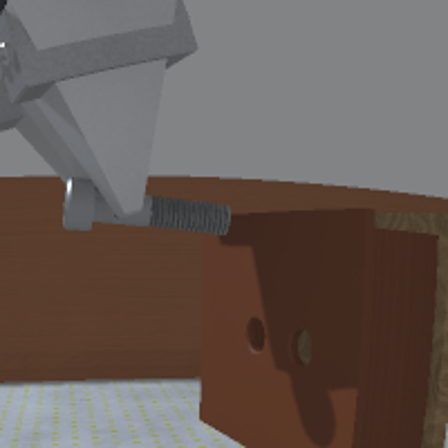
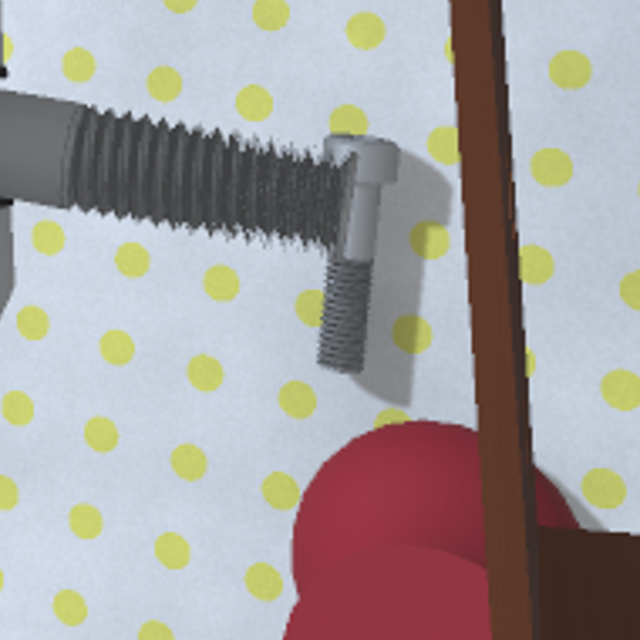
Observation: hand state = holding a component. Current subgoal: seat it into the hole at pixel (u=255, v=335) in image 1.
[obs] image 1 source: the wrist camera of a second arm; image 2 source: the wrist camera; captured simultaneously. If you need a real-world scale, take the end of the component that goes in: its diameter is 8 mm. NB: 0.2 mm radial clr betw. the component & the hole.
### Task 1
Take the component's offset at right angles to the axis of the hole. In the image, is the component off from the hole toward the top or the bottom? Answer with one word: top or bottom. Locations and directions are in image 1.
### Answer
top
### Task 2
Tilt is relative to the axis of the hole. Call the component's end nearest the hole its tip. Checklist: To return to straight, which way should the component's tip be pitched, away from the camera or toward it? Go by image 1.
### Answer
The tip should be pitched 11.1° away from the camera.
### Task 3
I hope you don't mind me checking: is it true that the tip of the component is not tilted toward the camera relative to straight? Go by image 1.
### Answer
No
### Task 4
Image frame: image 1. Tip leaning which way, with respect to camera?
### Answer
Toward the camera.
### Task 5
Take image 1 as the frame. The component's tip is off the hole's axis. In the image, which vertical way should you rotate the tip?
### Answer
Up
